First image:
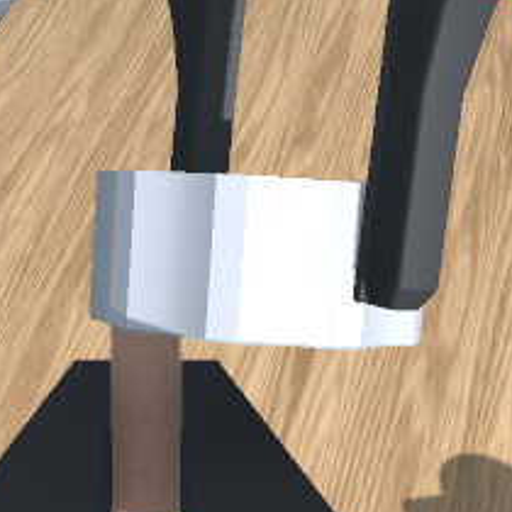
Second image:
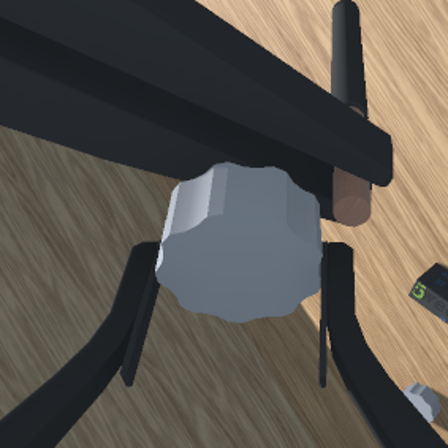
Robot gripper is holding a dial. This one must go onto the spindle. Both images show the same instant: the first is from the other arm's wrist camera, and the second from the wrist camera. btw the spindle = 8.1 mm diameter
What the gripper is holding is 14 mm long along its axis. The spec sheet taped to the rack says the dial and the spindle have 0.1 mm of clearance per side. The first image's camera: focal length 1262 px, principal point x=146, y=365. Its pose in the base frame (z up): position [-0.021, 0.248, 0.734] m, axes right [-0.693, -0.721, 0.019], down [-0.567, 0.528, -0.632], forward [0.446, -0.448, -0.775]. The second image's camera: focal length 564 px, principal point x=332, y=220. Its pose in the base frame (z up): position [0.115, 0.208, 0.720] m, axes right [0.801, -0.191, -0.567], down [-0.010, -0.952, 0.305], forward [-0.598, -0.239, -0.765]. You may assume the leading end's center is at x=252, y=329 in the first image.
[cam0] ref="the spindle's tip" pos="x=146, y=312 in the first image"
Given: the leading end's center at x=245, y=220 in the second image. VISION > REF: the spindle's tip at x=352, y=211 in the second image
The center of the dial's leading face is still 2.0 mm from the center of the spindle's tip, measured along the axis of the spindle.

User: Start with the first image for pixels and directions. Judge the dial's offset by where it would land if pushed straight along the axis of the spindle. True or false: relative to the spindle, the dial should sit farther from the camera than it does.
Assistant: True
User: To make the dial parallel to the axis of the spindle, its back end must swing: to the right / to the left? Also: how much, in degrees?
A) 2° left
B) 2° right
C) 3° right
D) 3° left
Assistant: D
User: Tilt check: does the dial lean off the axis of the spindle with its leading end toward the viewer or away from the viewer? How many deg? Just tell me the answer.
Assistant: 6° toward
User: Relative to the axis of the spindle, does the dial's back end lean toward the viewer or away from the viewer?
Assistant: away
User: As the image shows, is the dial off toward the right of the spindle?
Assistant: Yes
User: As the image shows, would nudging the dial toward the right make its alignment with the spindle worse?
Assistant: Yes
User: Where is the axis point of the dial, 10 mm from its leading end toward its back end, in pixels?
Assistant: x=260, y=227
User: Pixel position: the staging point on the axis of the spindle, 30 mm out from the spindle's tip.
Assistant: x=146, y=40
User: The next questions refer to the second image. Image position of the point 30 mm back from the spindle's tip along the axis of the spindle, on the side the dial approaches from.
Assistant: x=356, y=320
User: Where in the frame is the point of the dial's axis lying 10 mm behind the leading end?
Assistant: x=242, y=256
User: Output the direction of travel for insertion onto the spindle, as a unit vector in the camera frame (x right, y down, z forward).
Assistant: [0.01, -0.63, 0.78]
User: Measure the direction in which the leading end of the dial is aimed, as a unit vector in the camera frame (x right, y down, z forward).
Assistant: [-0.06, -0.71, 0.71]
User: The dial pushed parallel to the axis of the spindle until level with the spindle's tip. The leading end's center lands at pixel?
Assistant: x=246, y=214
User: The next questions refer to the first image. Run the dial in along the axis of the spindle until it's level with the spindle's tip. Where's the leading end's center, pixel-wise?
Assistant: x=252, y=349
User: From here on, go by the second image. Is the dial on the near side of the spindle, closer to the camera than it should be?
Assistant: No
